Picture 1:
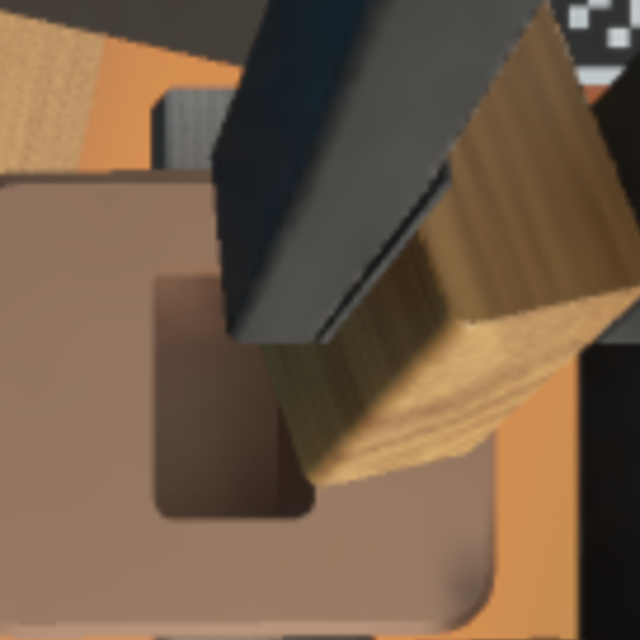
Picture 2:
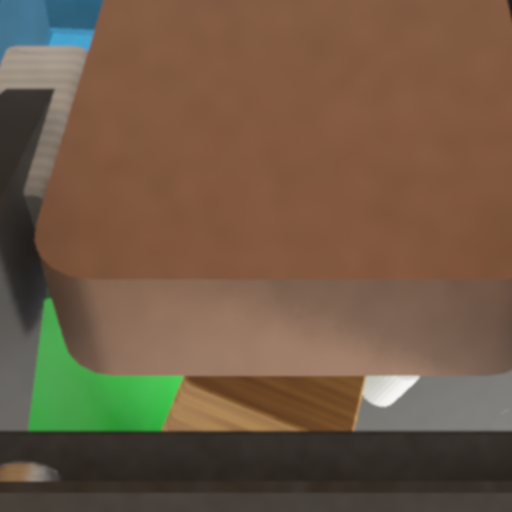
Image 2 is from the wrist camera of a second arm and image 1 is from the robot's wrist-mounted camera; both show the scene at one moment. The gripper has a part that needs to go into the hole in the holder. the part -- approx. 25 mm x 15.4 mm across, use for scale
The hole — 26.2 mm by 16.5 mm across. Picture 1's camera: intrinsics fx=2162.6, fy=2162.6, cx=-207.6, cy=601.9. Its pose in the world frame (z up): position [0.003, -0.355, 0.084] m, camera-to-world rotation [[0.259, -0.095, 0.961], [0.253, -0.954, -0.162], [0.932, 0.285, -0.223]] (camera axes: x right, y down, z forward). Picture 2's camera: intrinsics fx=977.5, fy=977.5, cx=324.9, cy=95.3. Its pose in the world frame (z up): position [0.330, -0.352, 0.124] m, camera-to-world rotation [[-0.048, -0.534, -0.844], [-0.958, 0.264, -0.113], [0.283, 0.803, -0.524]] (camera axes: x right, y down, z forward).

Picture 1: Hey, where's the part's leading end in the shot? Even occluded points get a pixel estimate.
x=346, y=332
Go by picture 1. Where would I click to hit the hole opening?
x=234, y=390
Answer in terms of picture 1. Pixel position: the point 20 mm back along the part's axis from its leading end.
x=432, y=225
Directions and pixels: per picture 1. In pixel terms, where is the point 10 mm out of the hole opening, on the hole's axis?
x=259, y=385
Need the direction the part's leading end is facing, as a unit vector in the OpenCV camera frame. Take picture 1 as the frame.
[-0.08, 0.28, 0.96]
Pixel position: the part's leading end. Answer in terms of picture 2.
x=280, y=371
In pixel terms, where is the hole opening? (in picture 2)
x=293, y=181
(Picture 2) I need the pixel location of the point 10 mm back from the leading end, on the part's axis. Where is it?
x=260, y=410
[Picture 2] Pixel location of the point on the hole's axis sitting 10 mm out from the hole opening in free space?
x=295, y=237
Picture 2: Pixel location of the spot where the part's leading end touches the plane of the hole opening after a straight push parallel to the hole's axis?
x=270, y=179
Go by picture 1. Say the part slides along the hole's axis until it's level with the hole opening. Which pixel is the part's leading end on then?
x=232, y=363
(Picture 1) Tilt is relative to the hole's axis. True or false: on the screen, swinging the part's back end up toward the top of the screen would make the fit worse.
True
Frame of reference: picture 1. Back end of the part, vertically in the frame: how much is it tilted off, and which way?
19°, up
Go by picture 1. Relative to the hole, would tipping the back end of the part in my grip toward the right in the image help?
No
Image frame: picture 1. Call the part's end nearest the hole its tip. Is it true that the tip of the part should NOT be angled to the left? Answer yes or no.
yes
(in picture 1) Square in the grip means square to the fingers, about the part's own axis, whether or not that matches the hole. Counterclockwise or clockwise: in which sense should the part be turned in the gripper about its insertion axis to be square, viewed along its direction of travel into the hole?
Clockwise
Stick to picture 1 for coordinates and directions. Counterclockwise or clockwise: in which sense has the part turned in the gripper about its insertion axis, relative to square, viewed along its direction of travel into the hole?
Counterclockwise
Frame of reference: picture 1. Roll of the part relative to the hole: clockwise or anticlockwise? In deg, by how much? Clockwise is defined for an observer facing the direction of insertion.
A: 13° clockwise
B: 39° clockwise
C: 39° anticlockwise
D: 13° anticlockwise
D
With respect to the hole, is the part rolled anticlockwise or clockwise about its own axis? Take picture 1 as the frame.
Anticlockwise
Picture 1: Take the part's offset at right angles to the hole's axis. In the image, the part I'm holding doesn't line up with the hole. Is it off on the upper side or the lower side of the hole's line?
upper
